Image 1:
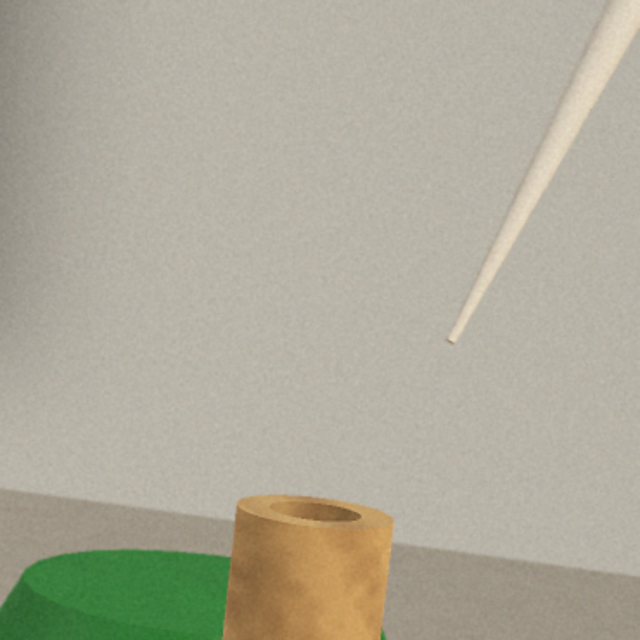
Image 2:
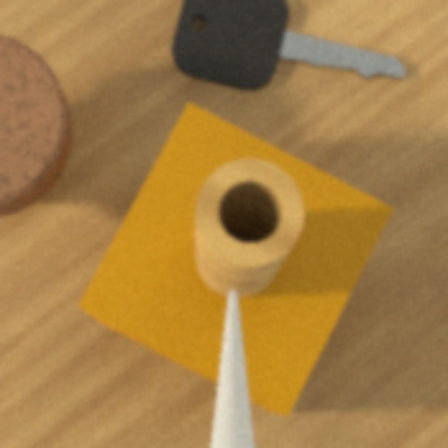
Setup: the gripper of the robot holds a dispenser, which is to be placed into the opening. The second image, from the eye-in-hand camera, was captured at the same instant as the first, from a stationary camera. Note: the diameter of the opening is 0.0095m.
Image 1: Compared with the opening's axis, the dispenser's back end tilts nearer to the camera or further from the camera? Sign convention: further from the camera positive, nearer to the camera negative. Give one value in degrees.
21
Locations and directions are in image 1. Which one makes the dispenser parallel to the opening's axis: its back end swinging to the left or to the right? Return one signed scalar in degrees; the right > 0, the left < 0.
-21
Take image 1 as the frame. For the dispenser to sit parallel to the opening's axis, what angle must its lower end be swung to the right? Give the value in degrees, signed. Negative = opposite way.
21
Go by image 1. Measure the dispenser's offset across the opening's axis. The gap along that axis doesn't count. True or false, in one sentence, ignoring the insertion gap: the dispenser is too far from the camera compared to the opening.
True, it is too far from the camera.
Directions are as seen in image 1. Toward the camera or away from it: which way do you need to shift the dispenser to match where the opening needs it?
Toward
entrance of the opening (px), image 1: (315, 511)
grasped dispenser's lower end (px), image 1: (450, 341)
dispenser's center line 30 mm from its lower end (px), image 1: (578, 97)
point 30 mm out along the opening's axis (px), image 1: (347, 219)
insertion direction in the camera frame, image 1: [-0.09, 0.98, 0.16]
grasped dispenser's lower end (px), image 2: (232, 294)
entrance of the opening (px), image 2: (250, 212)
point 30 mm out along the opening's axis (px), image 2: (262, 169)
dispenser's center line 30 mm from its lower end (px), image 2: (232, 411)
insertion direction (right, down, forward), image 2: [-0.03, 0.12, 0.99]
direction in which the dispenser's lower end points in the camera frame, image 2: [0.00, -0.38, 0.92]
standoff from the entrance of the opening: 18 mm
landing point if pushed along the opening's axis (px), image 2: (228, 305)
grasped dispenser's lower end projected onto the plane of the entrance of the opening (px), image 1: (430, 510)
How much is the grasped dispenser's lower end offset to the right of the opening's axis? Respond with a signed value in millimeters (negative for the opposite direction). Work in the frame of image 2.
-3
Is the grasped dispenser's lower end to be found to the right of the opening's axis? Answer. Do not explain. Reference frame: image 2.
no
